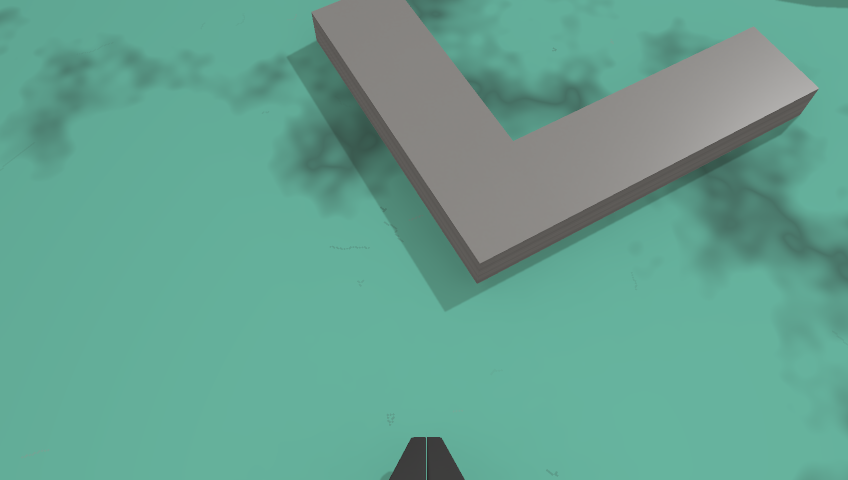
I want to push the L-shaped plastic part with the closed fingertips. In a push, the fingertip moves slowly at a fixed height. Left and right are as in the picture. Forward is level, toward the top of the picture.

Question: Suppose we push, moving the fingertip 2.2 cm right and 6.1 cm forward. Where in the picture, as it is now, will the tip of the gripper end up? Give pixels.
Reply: [517, 182]

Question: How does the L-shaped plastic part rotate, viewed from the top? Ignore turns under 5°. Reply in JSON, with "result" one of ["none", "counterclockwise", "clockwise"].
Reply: {"result": "none"}

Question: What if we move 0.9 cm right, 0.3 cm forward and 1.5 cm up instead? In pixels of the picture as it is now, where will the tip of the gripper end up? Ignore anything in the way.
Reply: [478, 407]

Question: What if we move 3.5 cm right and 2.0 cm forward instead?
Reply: [594, 345]

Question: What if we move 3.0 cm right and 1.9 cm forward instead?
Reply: [567, 351]
